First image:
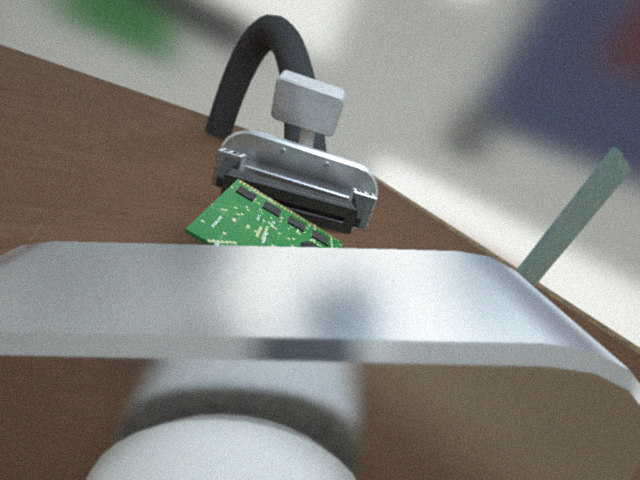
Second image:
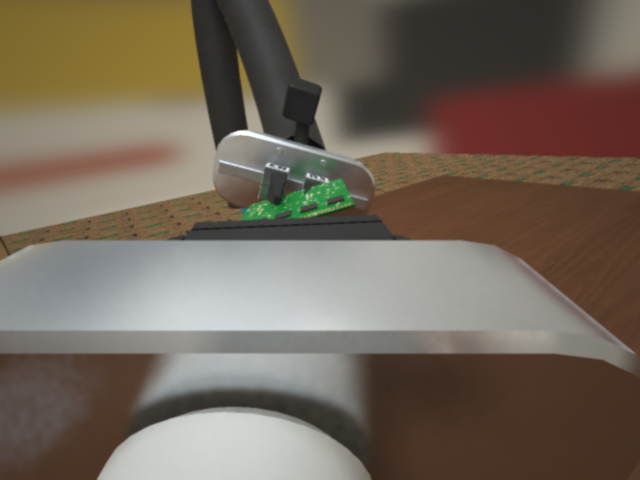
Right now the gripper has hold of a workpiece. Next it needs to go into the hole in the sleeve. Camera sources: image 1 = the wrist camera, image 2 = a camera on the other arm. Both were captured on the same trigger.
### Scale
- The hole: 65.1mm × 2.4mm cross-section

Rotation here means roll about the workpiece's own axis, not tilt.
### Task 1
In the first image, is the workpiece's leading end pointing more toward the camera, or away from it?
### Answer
away

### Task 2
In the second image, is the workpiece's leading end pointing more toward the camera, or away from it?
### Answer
toward

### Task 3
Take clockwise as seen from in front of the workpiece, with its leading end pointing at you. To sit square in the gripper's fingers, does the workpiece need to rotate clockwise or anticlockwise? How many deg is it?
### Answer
clockwise, 31°

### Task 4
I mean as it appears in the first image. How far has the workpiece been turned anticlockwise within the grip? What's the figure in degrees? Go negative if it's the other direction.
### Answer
-31

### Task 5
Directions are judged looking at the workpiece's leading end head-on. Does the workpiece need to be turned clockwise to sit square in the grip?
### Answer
yes
